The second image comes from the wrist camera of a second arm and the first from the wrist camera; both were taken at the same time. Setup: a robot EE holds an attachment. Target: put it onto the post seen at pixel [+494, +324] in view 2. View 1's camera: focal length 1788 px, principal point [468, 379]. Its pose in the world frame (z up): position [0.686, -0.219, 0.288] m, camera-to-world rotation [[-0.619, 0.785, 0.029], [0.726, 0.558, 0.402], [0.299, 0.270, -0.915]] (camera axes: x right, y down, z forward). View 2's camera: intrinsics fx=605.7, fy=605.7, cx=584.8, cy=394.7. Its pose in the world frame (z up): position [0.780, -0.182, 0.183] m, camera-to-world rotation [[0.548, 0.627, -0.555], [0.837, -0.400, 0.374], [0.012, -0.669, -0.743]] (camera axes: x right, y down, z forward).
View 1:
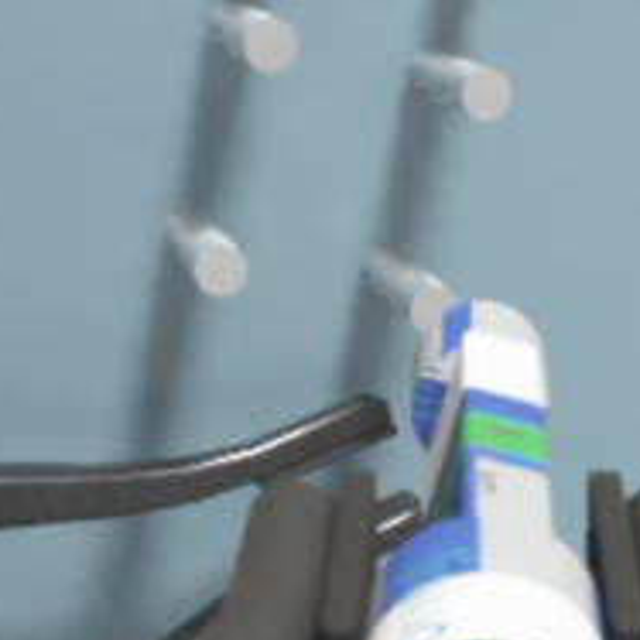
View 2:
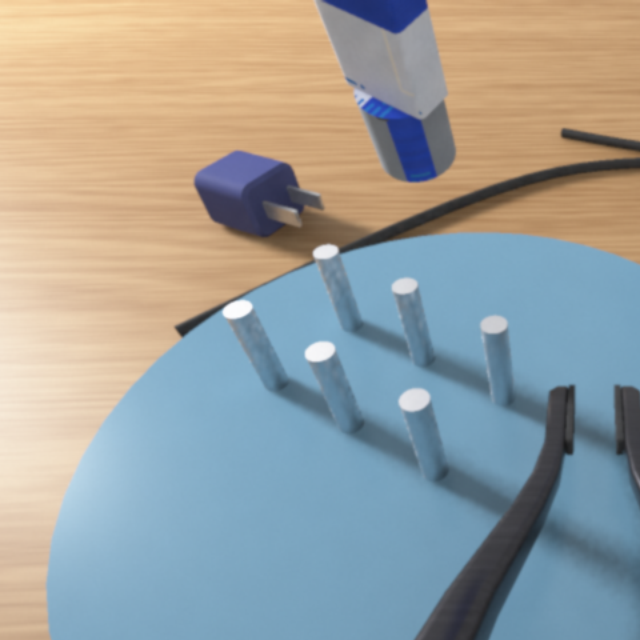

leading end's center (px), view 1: [479, 361]
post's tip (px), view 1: [434, 310]
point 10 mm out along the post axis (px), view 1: [459, 331]
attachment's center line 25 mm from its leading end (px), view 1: [480, 472]
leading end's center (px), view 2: [418, 154]
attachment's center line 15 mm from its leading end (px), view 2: [391, 70]
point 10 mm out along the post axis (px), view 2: [489, 287]
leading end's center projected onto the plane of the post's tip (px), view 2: [455, 342]
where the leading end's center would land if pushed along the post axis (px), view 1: [370, 268]
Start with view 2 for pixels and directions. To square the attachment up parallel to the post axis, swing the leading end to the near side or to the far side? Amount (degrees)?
18 degrees to the near side
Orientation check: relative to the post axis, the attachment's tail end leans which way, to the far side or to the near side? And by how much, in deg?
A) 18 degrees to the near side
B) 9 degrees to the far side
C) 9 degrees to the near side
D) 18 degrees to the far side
A
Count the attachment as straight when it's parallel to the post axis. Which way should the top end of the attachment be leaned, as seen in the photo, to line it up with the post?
Right
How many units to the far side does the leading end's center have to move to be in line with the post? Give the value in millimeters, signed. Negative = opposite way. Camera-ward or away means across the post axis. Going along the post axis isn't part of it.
3.8
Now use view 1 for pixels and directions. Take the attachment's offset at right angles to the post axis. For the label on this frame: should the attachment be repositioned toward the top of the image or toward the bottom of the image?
Bottom
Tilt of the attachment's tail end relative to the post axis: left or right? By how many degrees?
17 degrees left
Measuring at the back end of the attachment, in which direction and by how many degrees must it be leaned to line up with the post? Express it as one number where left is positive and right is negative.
-17°
